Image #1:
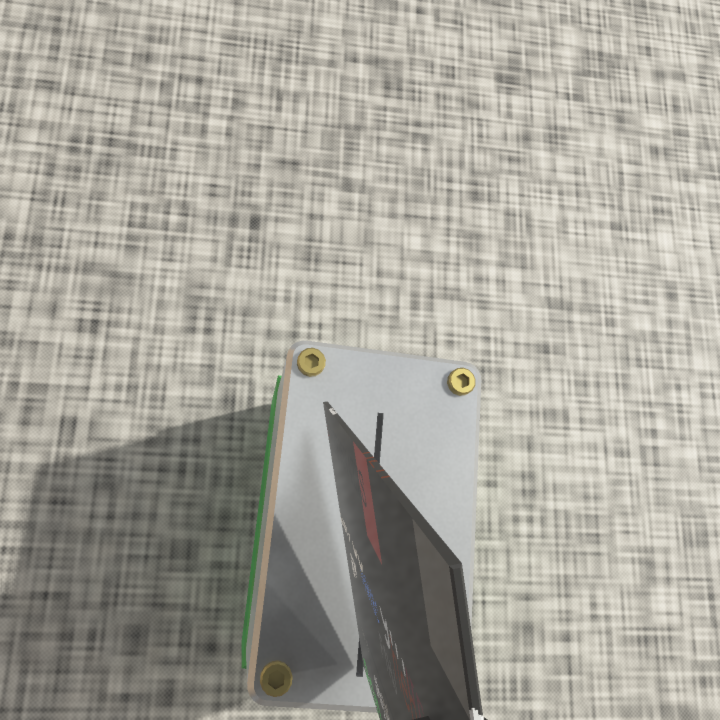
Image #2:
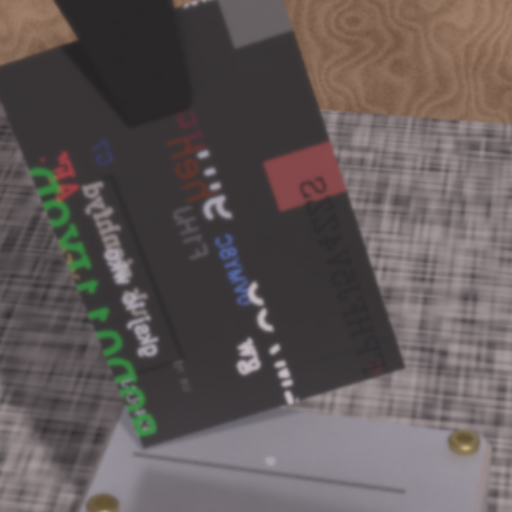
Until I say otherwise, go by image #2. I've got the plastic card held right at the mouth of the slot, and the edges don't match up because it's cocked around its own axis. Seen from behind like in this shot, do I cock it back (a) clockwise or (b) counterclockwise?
a
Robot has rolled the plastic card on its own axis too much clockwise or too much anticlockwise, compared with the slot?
anticlockwise
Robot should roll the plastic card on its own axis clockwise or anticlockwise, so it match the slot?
clockwise
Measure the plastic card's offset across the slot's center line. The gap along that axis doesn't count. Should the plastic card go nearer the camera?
Yes
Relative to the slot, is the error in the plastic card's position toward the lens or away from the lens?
Away from the lens
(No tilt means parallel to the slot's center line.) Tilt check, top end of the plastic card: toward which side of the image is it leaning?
Left
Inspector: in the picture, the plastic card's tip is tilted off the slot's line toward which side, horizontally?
Right
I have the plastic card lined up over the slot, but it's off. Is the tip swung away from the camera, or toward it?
Toward the camera.
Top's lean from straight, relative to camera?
2° away from the camera.
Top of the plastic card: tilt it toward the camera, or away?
Toward
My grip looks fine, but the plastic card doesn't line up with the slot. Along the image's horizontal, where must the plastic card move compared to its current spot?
To the left of it.
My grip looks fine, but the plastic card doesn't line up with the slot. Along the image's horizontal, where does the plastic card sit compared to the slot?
To the right of it.
